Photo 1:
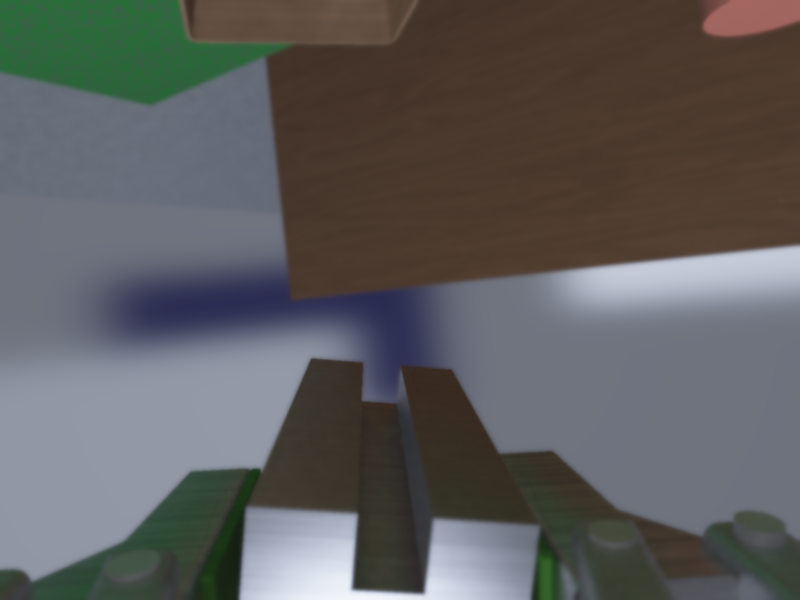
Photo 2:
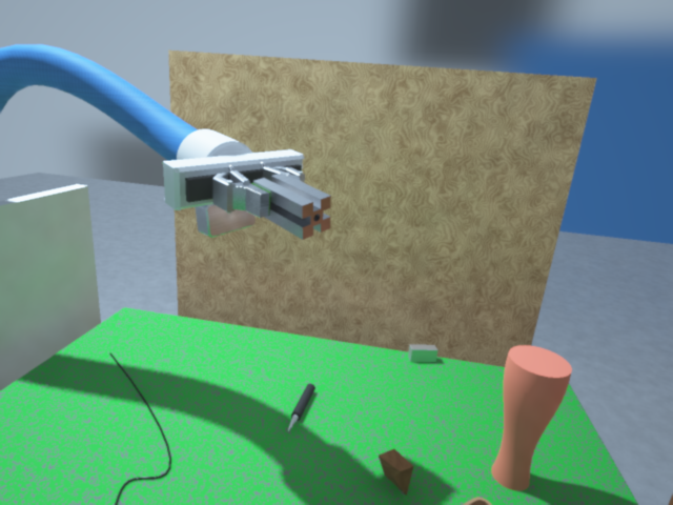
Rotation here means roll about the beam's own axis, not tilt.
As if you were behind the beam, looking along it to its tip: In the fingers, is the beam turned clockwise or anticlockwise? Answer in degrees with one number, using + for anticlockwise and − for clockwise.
-7
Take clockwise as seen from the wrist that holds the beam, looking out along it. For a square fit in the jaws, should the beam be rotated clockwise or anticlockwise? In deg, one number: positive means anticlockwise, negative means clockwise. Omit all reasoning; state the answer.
7
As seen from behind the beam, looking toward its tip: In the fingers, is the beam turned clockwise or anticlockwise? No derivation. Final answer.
Clockwise
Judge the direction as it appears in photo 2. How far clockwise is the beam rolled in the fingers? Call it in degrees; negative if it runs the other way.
-7
